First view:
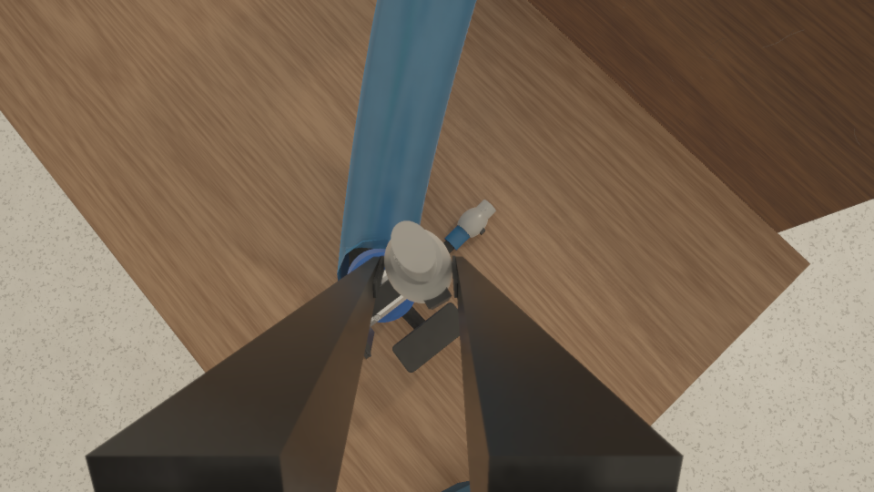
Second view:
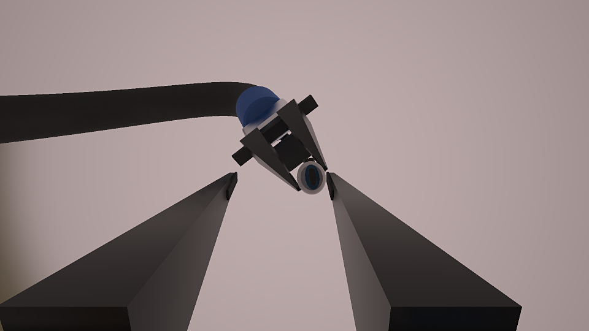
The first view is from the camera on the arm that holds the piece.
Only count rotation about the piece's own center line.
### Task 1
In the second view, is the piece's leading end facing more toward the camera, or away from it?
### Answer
toward
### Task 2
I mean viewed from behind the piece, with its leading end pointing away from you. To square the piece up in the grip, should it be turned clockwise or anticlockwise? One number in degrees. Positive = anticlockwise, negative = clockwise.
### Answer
-30
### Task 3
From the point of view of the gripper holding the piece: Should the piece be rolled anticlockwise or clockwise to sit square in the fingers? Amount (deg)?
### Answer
30° clockwise
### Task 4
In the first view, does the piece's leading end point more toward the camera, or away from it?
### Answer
away
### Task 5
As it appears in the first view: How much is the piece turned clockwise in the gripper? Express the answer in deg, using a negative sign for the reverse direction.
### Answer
-30
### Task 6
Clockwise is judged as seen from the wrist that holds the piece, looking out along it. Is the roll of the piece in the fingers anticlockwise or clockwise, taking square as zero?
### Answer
anticlockwise
